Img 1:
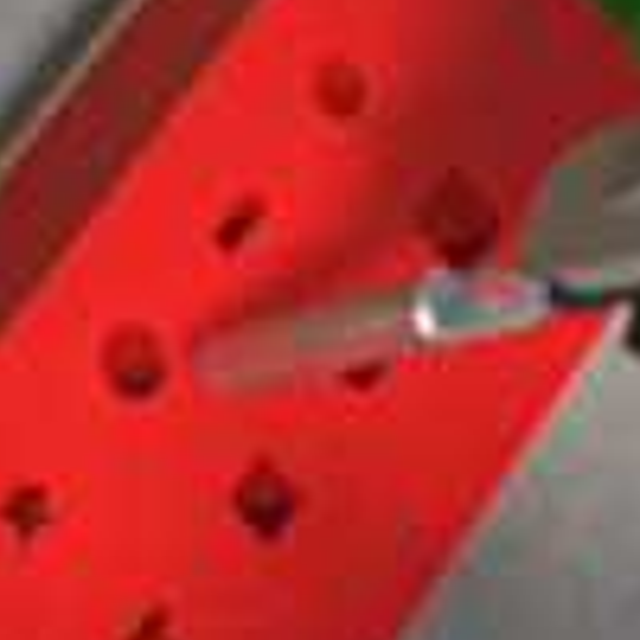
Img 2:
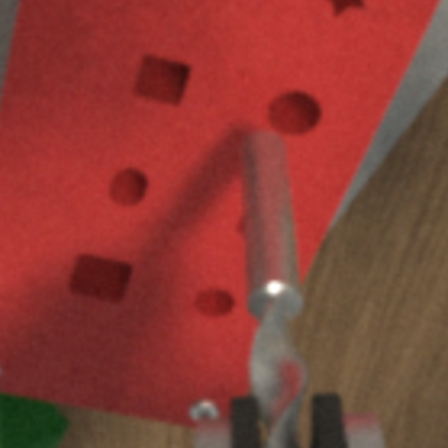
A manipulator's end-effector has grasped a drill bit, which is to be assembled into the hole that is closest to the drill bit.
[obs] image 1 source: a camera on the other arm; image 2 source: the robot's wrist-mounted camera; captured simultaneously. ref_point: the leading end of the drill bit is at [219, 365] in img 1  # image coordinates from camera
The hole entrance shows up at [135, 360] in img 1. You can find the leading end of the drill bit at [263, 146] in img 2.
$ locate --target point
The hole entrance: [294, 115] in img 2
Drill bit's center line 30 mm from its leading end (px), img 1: [475, 298]
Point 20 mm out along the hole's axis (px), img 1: [286, 318]
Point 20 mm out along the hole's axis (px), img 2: [306, 216]
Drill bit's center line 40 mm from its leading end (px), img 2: [282, 406]
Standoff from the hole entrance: 6.1 mm
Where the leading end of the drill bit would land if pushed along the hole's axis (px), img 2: [260, 118]
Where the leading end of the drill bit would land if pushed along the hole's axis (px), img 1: [175, 376]
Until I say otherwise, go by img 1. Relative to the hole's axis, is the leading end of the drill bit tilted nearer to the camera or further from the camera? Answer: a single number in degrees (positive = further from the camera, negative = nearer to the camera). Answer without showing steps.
0.0
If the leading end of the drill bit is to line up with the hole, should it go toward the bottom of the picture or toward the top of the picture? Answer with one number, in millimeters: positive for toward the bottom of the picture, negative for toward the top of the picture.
-2.2
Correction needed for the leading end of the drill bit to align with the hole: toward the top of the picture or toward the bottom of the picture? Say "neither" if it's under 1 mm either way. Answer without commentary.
Up
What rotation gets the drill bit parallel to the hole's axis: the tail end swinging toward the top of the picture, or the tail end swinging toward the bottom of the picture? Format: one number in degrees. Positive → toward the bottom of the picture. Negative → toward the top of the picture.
0.0
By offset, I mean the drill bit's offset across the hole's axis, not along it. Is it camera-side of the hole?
No.
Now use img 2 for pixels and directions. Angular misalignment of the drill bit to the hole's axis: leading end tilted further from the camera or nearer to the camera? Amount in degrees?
0.0 degrees
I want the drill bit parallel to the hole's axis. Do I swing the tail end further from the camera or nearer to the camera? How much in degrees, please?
0.0 degrees
